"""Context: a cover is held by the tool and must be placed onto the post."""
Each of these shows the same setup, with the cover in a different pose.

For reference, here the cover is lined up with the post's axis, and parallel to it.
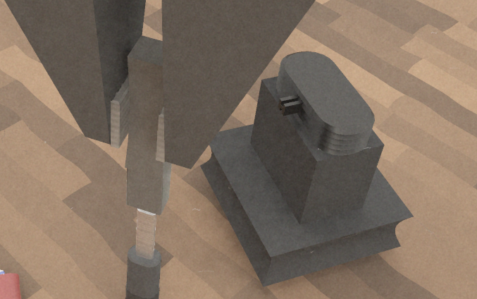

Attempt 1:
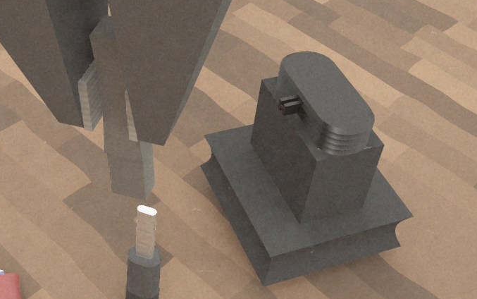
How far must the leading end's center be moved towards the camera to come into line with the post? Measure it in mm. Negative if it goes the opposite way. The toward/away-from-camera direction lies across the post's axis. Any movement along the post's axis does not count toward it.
1

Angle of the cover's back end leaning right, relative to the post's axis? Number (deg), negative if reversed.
-5
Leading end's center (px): (133, 188)

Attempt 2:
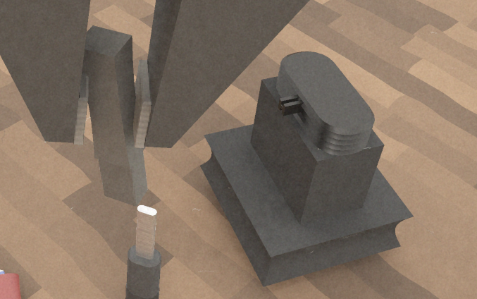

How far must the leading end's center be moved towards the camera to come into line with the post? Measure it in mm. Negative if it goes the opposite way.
2

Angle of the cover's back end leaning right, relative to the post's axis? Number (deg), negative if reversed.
-7
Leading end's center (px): (126, 192)

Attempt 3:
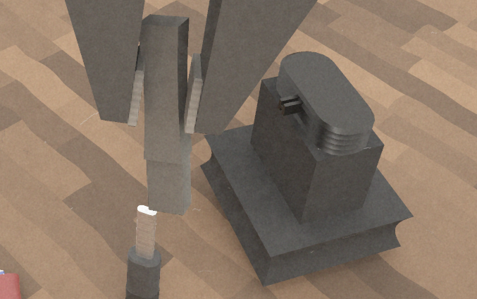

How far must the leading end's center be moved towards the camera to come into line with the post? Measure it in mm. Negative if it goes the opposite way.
-2

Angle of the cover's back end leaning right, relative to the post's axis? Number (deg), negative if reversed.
-6
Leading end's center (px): (169, 206)
